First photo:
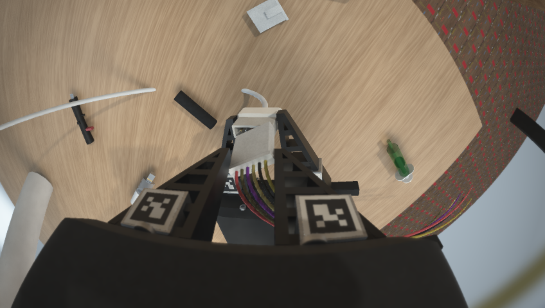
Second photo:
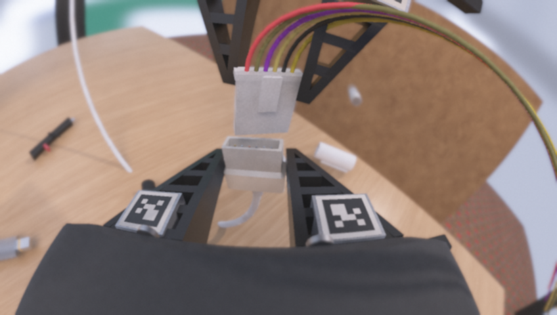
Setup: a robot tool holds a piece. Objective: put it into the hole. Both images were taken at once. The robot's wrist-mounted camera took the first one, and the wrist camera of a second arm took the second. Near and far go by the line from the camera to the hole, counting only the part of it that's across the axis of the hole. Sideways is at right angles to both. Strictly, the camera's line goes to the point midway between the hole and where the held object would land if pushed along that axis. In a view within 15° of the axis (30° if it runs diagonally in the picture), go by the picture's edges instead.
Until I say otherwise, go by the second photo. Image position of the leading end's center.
[260, 129]

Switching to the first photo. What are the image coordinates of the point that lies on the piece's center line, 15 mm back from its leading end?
[252, 151]

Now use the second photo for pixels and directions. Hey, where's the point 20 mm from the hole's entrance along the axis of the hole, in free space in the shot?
[248, 96]

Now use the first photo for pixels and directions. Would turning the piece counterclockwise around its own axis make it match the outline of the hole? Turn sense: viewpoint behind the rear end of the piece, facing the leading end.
No

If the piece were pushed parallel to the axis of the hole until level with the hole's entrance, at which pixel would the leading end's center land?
[257, 128]

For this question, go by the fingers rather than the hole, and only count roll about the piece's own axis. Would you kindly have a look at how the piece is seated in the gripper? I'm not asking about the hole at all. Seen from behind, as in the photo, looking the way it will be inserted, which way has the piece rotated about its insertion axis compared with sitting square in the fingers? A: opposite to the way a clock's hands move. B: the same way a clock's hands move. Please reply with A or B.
A

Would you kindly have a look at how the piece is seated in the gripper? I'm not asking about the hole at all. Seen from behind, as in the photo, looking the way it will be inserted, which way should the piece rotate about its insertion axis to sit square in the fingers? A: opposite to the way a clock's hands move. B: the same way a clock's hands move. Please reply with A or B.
B

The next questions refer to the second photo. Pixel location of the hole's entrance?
[252, 143]

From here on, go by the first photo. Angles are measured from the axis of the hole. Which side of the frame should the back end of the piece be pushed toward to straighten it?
Left

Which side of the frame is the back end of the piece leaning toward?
Right

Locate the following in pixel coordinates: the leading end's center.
[254, 132]

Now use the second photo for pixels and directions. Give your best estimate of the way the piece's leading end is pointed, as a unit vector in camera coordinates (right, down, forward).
[-0.16, 0.67, 0.73]

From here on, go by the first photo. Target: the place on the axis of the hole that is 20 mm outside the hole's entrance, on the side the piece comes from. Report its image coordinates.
[240, 152]

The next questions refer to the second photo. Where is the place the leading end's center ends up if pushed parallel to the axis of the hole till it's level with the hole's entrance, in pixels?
[261, 139]

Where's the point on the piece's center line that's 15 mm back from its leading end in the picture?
[265, 97]

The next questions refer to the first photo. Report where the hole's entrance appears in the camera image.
[252, 132]

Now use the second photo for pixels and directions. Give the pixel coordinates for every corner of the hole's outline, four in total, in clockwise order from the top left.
[229, 137], [280, 140], [278, 149], [224, 146]

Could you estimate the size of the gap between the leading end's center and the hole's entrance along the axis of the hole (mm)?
5

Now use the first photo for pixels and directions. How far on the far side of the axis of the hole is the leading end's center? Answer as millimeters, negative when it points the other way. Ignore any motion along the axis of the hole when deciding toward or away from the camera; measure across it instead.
-4

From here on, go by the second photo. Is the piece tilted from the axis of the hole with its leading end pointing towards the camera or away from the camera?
Away

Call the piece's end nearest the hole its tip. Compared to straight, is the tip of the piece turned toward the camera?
No
